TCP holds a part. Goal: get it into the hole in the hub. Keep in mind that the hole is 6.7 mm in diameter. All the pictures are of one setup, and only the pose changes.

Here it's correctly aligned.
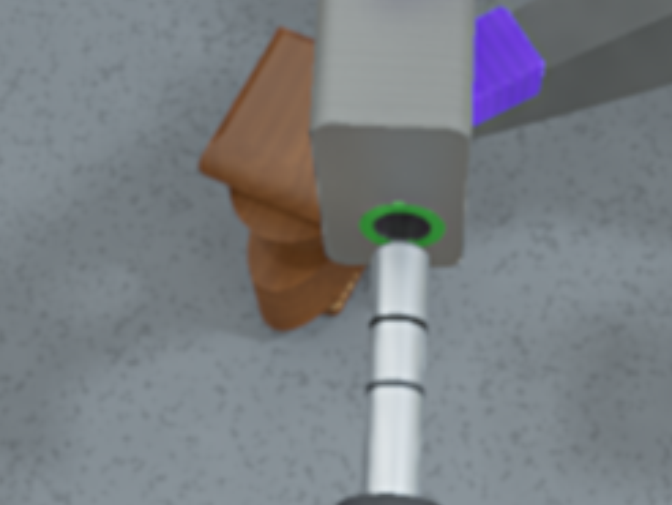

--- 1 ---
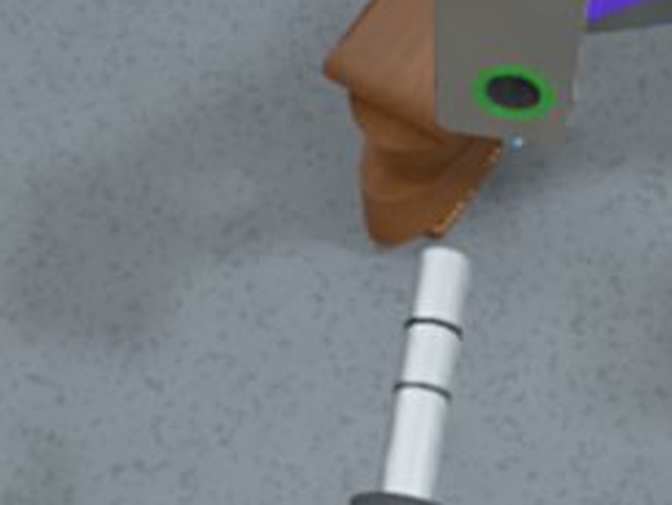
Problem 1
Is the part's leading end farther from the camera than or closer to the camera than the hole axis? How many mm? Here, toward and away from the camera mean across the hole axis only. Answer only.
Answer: farther, 1.3 mm
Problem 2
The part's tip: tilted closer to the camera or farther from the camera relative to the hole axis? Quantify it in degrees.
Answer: farther, 1°
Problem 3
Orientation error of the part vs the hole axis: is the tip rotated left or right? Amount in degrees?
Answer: 0°
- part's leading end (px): (445, 257)
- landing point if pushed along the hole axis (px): (474, 93)

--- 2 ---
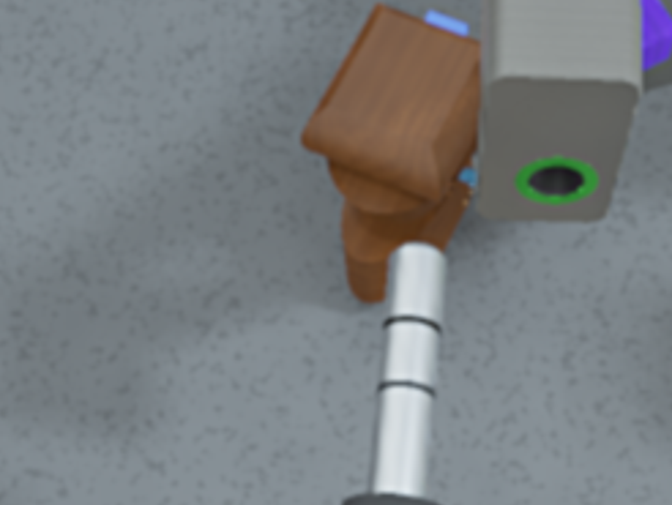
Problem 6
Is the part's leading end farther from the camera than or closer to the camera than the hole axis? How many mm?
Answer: closer, 3.9 mm
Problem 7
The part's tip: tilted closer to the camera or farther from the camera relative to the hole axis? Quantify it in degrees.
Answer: farther, 1°
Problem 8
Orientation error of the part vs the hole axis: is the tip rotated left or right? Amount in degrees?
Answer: right, 3°
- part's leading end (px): (419, 253)
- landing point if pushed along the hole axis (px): (422, 160)

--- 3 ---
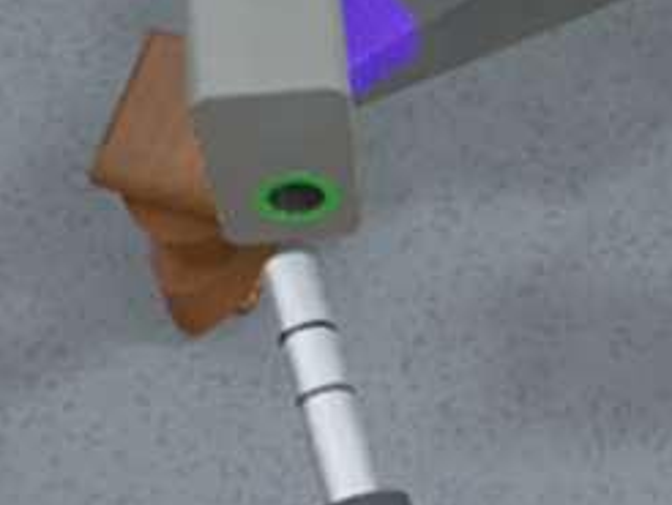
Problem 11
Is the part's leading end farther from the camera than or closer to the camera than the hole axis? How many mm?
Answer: farther, 1.3 mm
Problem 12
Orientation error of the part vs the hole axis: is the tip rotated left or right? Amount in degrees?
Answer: left, 10°
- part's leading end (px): (286, 262)
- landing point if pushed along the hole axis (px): (281, 205)

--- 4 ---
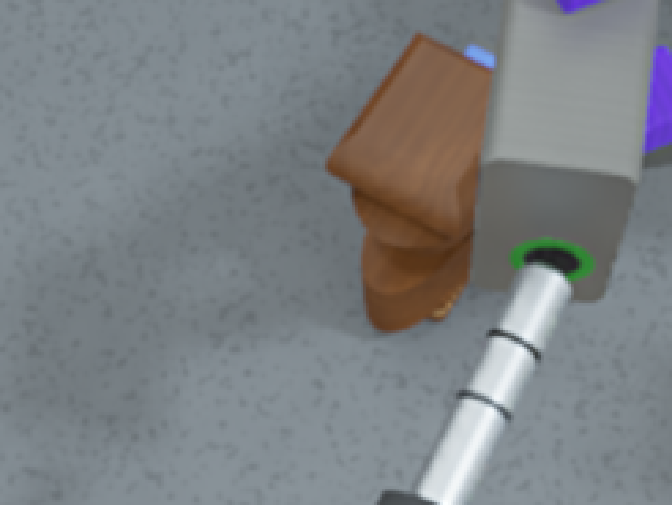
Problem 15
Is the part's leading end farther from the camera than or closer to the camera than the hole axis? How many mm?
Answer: closer, 3.3 mm
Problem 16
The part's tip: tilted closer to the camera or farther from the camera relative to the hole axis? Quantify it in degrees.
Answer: closer, 1°
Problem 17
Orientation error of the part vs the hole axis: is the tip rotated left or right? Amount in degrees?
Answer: right, 18°
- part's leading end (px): (548, 275)
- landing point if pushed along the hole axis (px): (552, 246)

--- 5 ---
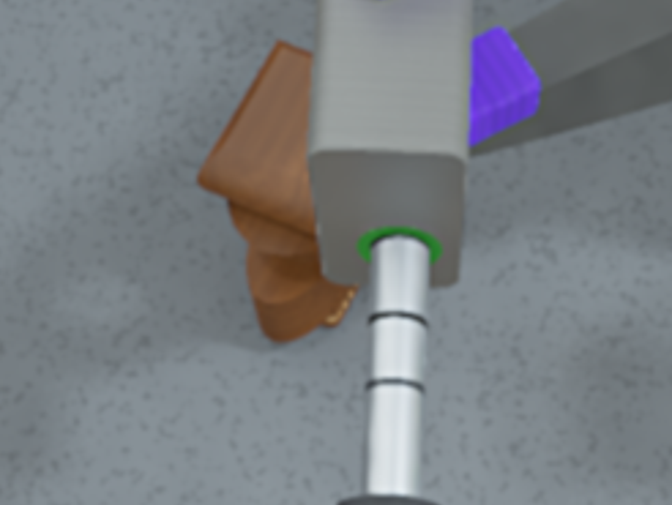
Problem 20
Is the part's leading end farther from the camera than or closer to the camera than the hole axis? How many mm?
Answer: closer, 2.5 mm
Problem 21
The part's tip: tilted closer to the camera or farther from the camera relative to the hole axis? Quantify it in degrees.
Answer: closer, 2°
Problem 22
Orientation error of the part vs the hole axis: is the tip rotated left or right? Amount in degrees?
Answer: 0°
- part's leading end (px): (400, 245)
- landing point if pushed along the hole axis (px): (401, 237)

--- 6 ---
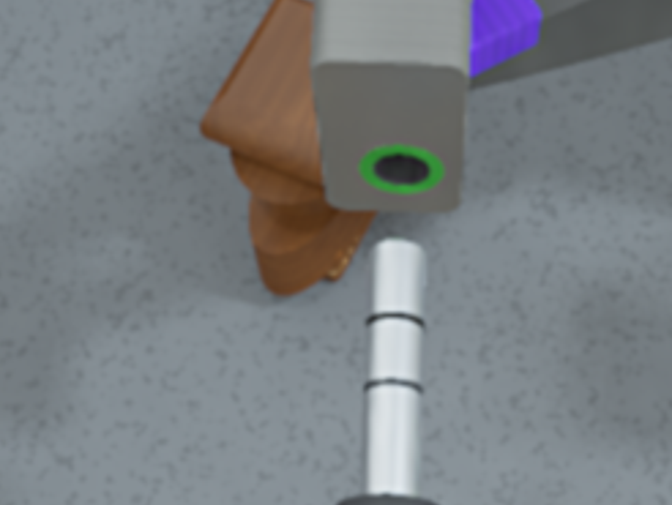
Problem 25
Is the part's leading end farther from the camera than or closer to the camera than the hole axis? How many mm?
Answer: closer, 1.2 mm
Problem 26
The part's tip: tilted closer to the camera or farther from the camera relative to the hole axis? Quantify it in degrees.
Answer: closer, 1°
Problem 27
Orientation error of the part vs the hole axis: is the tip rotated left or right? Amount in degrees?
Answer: left, 1°
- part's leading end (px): (397, 247)
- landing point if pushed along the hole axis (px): (401, 163)

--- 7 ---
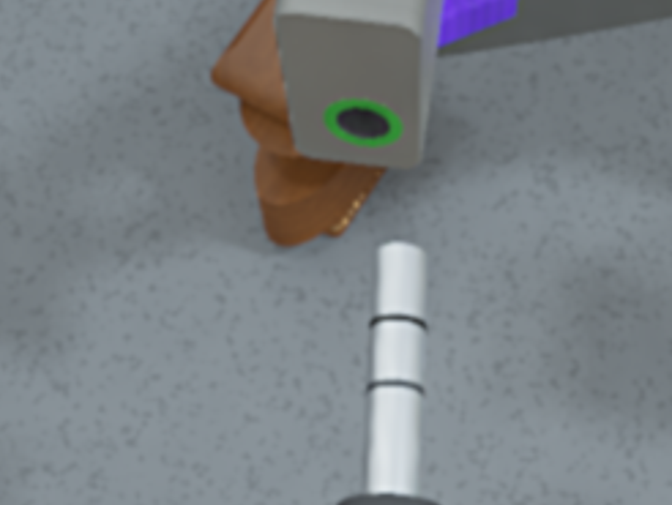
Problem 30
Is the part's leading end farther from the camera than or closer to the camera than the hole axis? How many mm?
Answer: closer, 7.9 mm
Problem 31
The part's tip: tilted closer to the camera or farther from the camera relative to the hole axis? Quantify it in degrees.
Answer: farther, 2°
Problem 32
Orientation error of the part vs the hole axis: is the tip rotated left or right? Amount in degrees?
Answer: left, 5°
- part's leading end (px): (401, 251)
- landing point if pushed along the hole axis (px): (423, 94)
